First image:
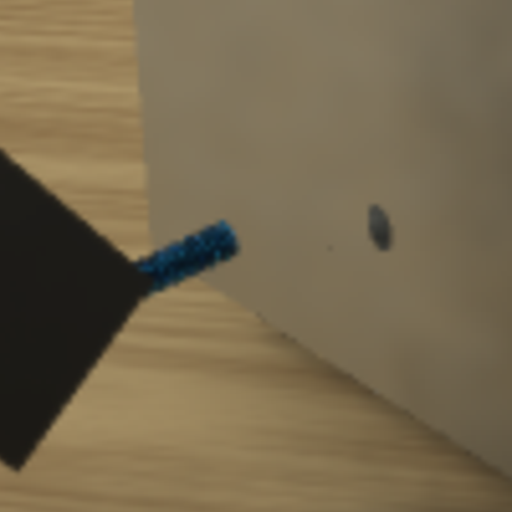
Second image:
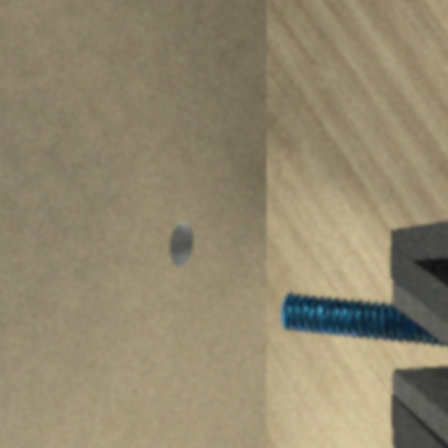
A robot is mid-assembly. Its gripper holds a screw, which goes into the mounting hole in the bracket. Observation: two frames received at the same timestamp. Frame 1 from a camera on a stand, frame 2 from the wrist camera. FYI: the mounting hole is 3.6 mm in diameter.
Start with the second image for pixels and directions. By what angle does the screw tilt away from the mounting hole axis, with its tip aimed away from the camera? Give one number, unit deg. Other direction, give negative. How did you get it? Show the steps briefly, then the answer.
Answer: If it were straight, the screw would be seen about 61° from end-on
It's seen about 71° from end-on
Its rear end leans 71 - 61 = 10° further from the camera, so its tip points nearer to the camera
Answer: -10
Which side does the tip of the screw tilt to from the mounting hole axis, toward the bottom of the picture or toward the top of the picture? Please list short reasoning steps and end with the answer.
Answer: Tip at (286, 311)
10 mm back along its center line: (409, 323)
If it were straight, that would be at (401, 327)
The difference has a component of 3.9 px toward the top of the picture
At about 13.69 px/mm, that's 3.9 / 13.69 = 0.3 mm
Its rear end leans asin(0.3 / 10) = 2° that way, so its tip points toward the bottom of the picture
Answer: down
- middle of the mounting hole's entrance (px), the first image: (379, 228)
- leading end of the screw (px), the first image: (230, 238)
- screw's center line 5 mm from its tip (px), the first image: (171, 265)
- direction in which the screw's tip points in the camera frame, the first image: [0.82, -0.34, 0.46]
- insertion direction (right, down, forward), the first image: [0.83, -0.18, 0.52]
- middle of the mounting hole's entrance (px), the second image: (181, 244)
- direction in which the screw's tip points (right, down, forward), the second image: [-0.94, 0.01, 0.34]
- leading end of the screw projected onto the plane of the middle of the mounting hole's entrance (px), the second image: (177, 296)
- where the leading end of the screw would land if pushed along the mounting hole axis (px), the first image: (351, 203)
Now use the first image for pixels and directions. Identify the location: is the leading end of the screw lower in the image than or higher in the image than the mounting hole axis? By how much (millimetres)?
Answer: 2.3 mm higher
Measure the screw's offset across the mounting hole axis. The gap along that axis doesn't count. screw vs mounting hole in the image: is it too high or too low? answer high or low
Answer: high
